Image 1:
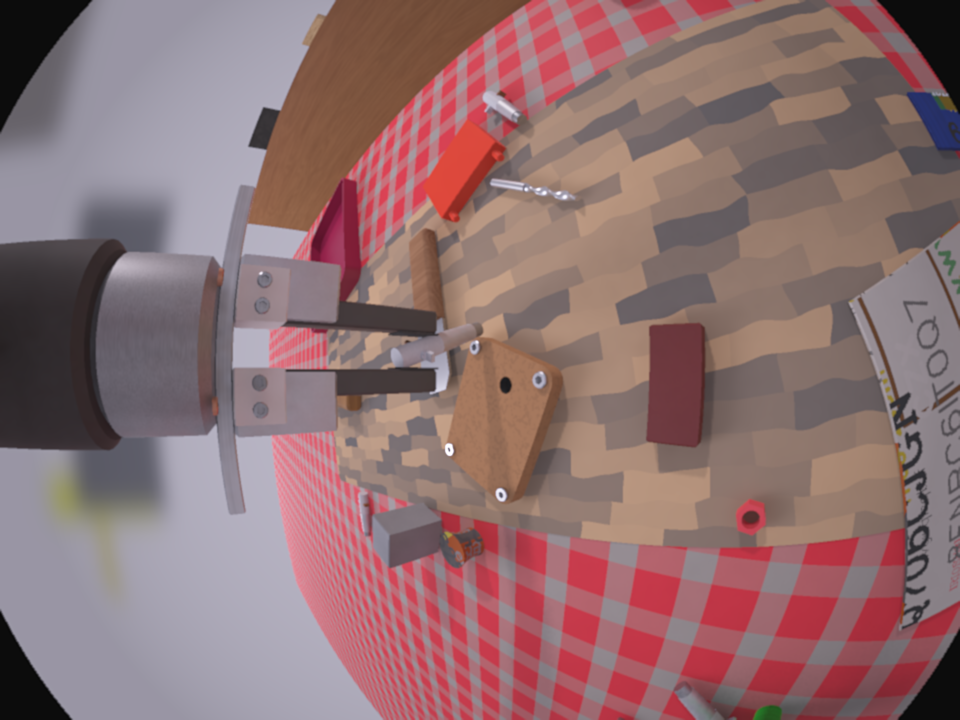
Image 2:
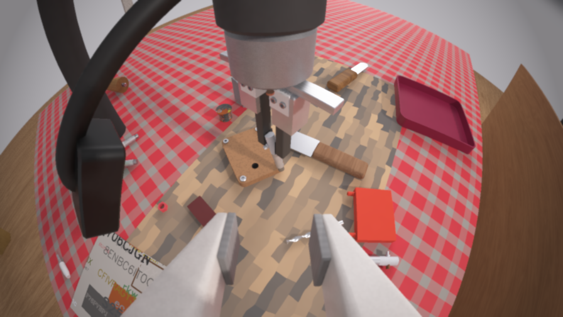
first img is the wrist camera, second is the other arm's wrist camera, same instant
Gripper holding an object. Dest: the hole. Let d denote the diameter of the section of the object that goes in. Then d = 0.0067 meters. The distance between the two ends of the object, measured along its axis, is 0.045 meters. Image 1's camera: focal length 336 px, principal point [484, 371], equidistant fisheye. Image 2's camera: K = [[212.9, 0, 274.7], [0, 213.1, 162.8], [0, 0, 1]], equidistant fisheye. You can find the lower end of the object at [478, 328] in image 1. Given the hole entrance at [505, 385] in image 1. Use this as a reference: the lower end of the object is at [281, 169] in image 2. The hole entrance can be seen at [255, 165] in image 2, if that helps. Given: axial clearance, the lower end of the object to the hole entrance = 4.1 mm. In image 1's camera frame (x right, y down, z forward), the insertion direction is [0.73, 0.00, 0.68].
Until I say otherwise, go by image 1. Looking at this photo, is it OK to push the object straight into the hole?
No. Swing the object's rear end 20 degrees toward the top of the picture, pivoting on its leading end. Move the object 24.8 mm toward the bottom of the picture and 14.8 mm nearer to the camera. Then guide it straight in.
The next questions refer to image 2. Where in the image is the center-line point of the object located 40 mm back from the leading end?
[270, 138]
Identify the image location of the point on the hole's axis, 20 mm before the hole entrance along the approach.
[253, 154]
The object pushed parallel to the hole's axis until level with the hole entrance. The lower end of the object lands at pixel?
[281, 171]
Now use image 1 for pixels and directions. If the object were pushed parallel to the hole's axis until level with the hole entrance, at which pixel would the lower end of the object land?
[485, 329]
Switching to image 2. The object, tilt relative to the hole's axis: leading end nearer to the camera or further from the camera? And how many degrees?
nearer, 15 degrees
